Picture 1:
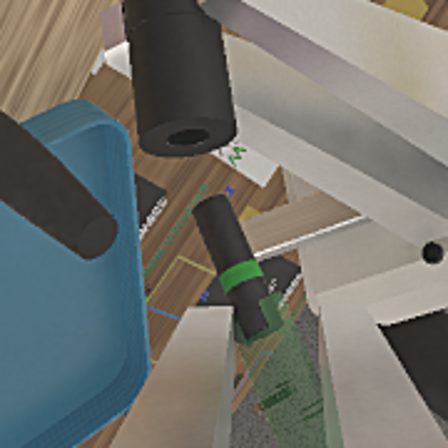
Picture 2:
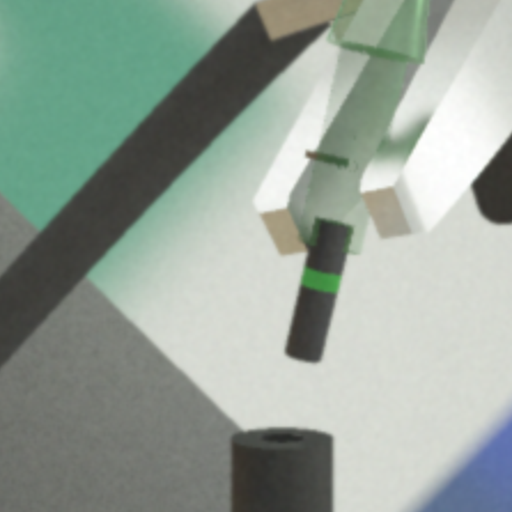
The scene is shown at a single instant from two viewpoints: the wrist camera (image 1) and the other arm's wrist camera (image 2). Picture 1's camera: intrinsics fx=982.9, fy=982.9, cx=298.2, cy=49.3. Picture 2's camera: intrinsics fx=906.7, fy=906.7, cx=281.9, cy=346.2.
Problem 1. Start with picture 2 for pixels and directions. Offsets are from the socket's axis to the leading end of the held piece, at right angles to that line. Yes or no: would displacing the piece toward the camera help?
Yes
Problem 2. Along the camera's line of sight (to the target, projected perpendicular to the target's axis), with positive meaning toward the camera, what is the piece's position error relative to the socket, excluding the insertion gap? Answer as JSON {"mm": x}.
{"mm": -0.9}
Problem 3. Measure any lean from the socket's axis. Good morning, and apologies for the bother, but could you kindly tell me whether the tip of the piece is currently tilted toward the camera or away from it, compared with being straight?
Away
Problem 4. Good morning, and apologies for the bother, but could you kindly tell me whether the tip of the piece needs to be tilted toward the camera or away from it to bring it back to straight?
Toward
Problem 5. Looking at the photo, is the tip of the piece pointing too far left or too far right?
It's pointing too far left.
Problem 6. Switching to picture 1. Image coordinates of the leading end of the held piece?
[209, 203]
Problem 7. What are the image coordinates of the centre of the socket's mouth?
[188, 138]
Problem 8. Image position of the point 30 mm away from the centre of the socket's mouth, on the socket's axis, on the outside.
[221, 385]
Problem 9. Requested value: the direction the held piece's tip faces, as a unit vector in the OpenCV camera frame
[-0.42, -0.80, 0.43]
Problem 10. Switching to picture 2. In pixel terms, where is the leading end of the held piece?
[302, 357]
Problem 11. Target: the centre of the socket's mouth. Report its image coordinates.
[282, 437]
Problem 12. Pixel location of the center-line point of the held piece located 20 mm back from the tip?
[341, 192]
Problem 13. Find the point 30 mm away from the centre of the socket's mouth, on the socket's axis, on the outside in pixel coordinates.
[282, 183]
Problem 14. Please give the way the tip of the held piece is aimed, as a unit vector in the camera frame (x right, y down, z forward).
[-0.22, 0.95, 0.23]
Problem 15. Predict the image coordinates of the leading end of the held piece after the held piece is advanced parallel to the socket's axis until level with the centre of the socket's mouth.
[302, 436]
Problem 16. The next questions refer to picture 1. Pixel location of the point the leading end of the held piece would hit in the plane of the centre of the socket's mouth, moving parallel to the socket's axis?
[199, 130]
